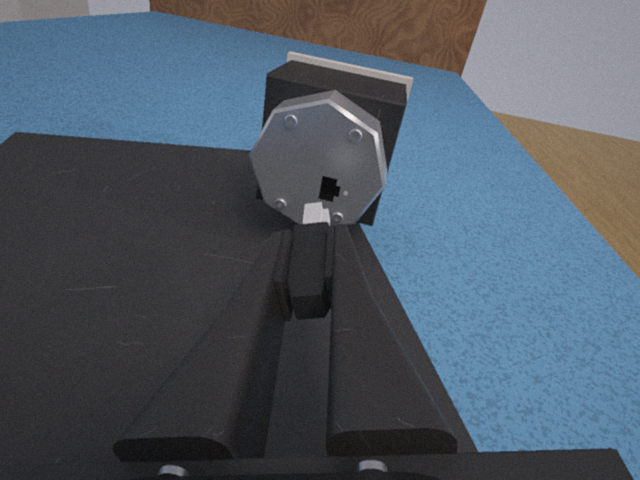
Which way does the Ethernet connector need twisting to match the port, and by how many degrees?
Clockwise, 18°

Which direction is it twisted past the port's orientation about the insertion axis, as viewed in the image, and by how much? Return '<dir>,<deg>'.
counterclockwise,18

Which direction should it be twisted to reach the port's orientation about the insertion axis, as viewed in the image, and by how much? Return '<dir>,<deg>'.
clockwise,18

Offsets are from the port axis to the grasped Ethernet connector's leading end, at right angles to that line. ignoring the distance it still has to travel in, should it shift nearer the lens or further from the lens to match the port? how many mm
further from the lens, 1.9 mm

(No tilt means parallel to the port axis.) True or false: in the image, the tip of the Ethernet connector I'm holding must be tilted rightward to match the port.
True

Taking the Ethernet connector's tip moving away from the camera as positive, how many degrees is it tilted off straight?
-2°

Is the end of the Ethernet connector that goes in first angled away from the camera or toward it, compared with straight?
toward

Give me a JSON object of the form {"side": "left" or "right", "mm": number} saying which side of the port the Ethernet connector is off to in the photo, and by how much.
{"side": "left", "mm": 0.7}
